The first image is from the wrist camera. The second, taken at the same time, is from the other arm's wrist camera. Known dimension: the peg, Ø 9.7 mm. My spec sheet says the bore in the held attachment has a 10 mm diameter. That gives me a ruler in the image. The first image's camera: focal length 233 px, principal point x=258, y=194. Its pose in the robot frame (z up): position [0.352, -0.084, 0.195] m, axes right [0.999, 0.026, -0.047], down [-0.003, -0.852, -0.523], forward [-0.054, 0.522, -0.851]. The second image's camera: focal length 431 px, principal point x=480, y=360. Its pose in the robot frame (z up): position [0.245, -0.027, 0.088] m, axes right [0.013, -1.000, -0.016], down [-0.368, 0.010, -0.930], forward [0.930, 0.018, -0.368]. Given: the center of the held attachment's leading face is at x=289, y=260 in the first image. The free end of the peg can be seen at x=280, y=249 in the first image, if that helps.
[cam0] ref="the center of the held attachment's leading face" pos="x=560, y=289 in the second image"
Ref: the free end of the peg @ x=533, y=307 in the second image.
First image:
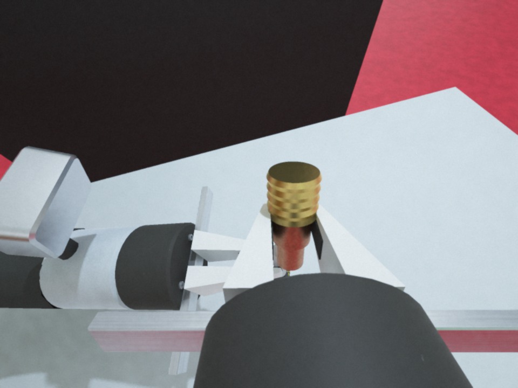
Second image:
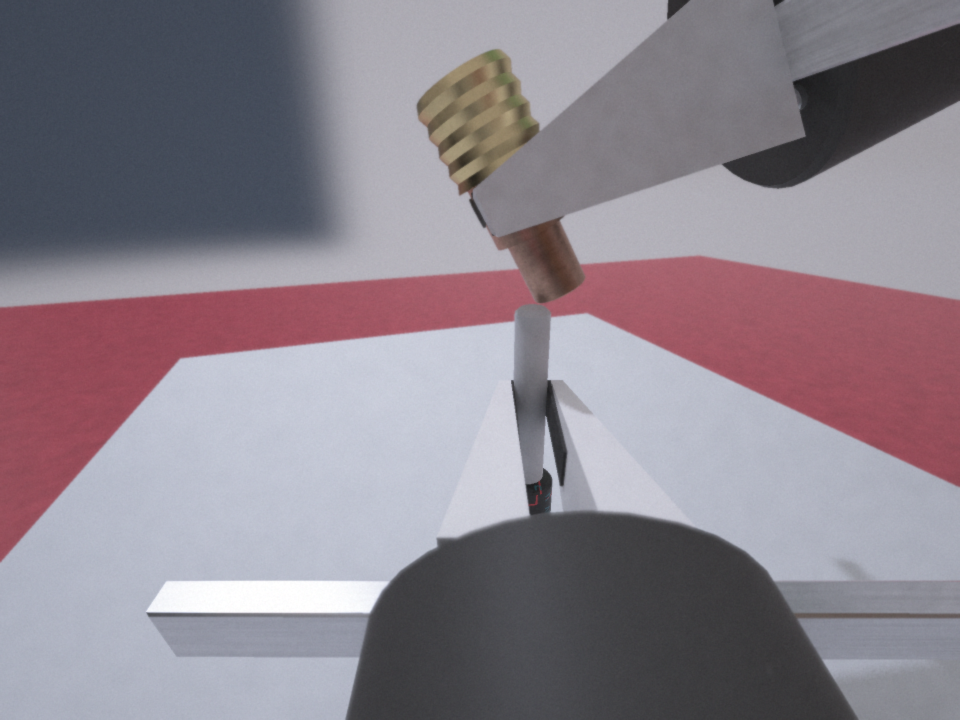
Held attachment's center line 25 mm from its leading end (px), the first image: x=291, y=226
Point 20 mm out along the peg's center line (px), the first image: x=280, y=237
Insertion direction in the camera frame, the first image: [0.07, 0.52, 0.85]
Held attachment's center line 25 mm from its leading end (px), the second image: x=519, y=204
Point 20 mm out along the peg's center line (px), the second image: x=535, y=229
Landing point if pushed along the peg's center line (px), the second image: x=559, y=301
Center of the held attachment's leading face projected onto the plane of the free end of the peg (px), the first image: x=289, y=262
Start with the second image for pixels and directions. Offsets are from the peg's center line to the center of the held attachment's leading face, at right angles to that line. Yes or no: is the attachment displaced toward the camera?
No
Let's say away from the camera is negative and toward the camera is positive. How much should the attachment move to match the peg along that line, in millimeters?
+6 mm
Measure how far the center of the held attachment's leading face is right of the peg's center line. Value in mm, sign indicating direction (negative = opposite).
7
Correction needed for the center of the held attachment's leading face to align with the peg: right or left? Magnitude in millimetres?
7 mm left
